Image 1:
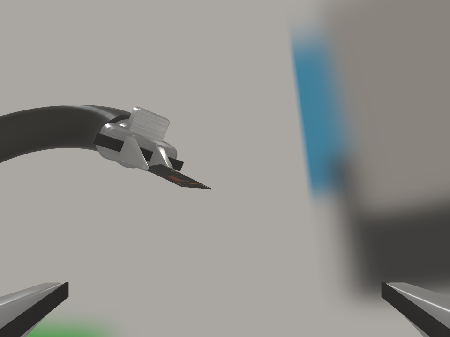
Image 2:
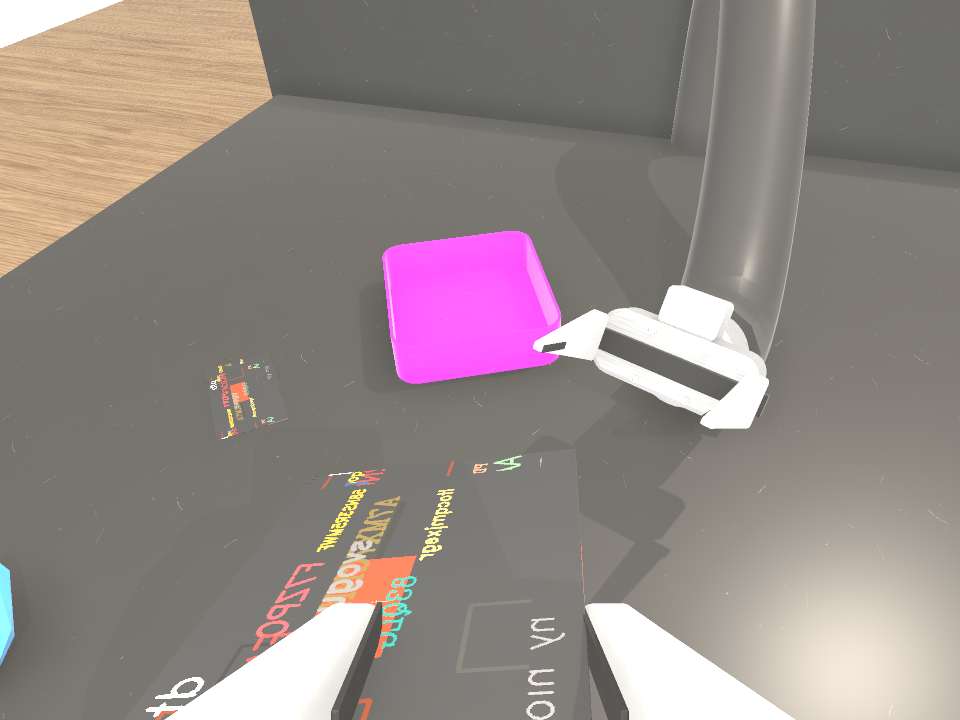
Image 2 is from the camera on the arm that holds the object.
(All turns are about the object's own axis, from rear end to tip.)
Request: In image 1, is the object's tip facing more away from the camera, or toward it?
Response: Toward

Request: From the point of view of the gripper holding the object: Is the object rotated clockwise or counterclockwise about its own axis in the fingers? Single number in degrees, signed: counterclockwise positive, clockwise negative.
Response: +9.3
